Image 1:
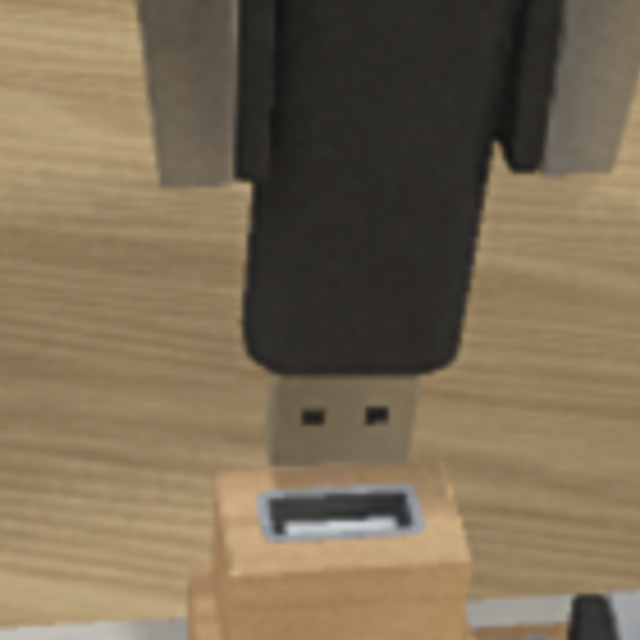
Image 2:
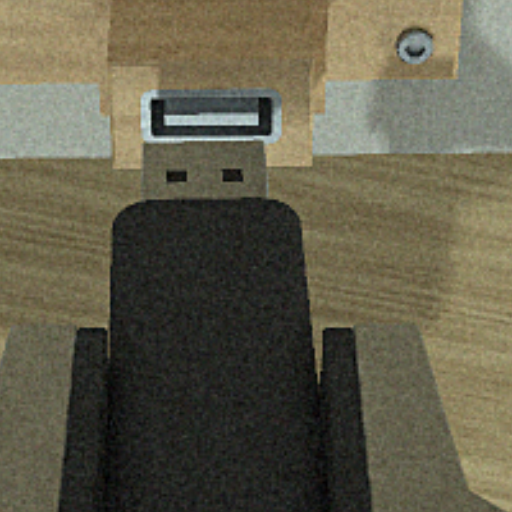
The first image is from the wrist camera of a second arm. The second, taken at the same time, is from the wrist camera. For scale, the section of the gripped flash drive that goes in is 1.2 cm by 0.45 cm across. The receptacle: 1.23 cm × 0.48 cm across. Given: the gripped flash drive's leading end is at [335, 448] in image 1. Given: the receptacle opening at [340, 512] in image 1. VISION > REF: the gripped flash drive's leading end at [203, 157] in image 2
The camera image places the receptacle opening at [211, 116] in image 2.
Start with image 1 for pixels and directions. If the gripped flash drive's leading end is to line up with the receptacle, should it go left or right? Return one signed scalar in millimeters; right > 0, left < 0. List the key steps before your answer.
Tip at [335, 448], receptacle at [340, 512]
Gap along the axis ≈ 7.3 mm
Pushed straight in, it lands at [330, 512]
Its miss has a component of 9.2 px left
Scale that way ≈ 11.5 px/mm
Offset = 9.2 / 11.5 = 0.8 mm
Final answer: 0.8
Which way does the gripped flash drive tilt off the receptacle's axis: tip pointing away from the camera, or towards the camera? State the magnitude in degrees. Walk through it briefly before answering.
Tip at [335, 448]
30 mm back along its center line: [371, 156]
If it were straight, that would be at [357, 146]
The difference has a component of 8.0 px towards the camera
At about 6.96 px/mm, that's 8.0 / 6.96 = 1.1 mm
Its back end leans asin(1.1 / 30) = 2° that way, so its tip points away from the camera
Final answer: Away, 2°
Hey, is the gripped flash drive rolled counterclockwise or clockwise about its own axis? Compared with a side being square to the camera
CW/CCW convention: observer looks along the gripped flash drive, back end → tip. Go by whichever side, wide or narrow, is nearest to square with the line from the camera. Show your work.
Across its tip, its midline runs from [265, 450] to [405, 447]
Square to the camera, that would run from [265, 439] to [405, 457]
So it's rolled about 12° counterclockwise
Final answer: Counterclockwise
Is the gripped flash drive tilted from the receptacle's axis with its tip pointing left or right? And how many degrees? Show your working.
Tip at [335, 448]
30 mm back along its center line: [371, 156]
If it were straight, that would be at [357, 146]
The difference has a component of 15.2 px right
At about 13.22 px/mm, that's 15.2 / 13.22 = 1.1 mm
Its back end leans asin(1.1 / 30) = 2° that way, so its tip points left
Final answer: Left, 2°
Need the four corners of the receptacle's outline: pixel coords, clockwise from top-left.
[266, 498], [404, 490], [414, 527], [273, 535]
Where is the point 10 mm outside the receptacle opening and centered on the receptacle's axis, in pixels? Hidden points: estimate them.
[346, 424]
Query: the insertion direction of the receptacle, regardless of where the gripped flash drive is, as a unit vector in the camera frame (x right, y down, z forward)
[-0.02, 0.79, 0.61]
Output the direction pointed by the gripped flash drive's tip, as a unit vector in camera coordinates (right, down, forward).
[-0.05, 0.76, 0.64]
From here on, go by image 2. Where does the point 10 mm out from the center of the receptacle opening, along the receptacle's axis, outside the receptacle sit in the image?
[211, 174]
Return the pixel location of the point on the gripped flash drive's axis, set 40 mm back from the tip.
[215, 463]
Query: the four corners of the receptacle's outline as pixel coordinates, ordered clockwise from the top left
[149, 97], [272, 96], [272, 135], [151, 137]
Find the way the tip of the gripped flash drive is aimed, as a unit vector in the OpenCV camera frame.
[-0.03, -0.60, 0.80]
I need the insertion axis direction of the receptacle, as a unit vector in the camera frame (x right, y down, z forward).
[0.00, -0.57, 0.82]
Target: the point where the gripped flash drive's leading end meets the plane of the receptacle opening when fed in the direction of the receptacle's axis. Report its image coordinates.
[203, 116]
